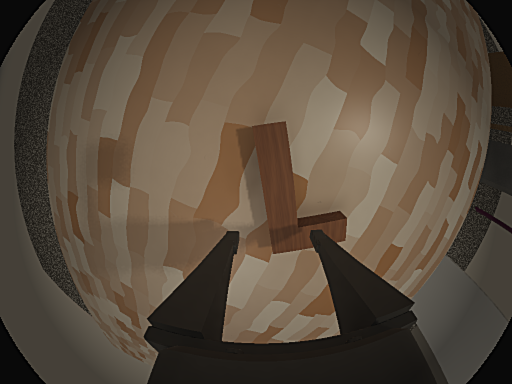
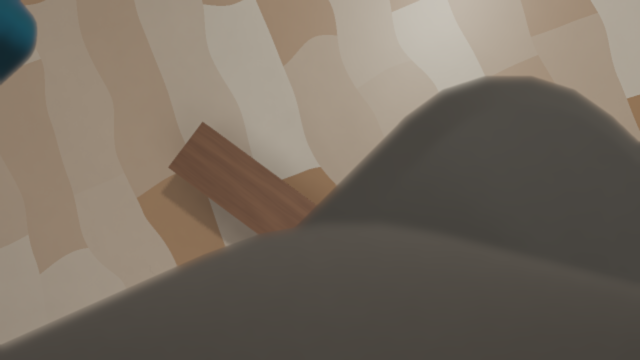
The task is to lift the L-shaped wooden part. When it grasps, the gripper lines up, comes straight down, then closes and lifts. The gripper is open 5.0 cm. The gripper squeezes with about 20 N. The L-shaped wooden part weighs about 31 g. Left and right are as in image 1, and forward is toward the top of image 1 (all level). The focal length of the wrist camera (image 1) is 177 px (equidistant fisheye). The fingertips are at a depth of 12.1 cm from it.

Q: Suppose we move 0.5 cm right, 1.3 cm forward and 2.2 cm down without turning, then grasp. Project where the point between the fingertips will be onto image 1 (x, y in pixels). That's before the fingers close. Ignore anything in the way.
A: (280, 205)

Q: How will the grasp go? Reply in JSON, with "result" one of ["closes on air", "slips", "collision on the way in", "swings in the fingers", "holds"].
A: {"result": "holds"}

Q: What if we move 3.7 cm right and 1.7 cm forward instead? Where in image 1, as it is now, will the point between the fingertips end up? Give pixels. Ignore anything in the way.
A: (328, 212)

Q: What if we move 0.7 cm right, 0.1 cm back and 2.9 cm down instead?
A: (280, 217)

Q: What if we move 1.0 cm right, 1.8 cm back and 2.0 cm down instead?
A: (284, 240)
